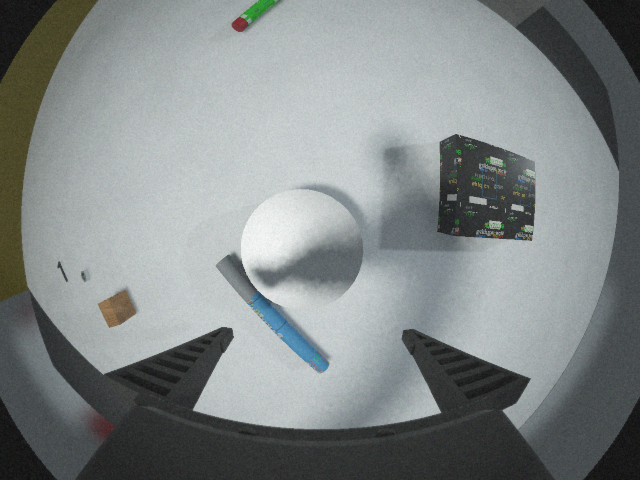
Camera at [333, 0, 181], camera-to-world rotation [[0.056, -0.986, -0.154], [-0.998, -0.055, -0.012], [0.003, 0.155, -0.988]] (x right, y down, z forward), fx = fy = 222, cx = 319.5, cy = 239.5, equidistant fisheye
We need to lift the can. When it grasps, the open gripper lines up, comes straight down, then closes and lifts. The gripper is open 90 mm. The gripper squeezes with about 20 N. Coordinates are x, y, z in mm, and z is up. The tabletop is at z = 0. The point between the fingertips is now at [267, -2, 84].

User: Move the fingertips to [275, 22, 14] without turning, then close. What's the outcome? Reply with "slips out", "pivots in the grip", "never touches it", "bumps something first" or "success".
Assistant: bumps something first
